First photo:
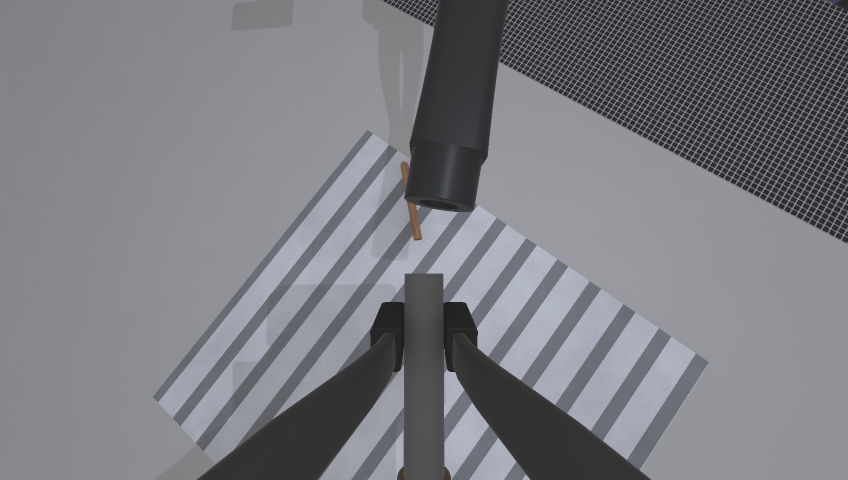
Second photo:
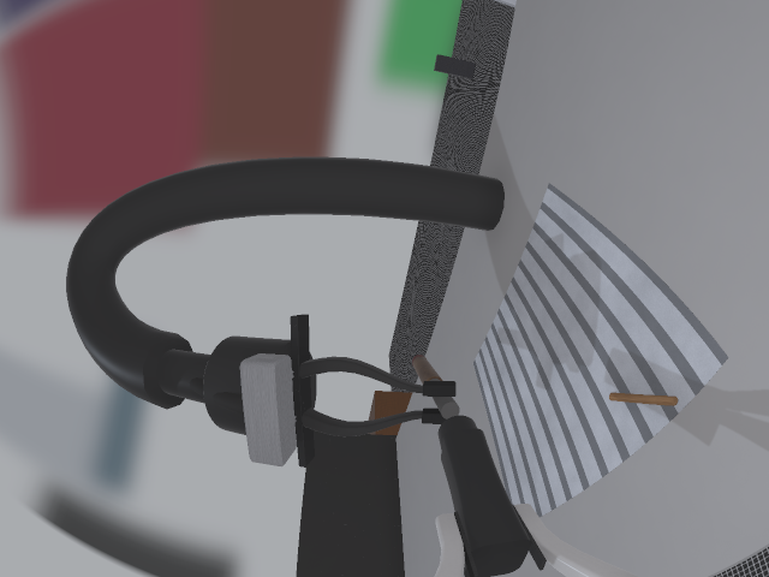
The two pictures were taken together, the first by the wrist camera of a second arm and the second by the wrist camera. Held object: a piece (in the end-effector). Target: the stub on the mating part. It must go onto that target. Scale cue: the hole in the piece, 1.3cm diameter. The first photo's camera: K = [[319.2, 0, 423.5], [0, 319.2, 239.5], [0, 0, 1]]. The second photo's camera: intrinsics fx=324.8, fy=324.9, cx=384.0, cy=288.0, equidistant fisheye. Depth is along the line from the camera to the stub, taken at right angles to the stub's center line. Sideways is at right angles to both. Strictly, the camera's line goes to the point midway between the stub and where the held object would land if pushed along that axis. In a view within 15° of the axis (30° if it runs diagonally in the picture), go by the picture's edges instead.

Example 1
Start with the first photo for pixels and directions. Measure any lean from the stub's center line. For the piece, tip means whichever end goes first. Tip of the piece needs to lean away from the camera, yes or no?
No
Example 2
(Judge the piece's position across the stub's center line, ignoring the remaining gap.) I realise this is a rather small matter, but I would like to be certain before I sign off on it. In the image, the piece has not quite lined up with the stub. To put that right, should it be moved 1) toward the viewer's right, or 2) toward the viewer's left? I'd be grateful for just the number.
2
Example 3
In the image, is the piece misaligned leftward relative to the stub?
No
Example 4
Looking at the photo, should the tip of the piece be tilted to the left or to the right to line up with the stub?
To the right.
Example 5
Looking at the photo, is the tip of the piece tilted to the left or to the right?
To the left.
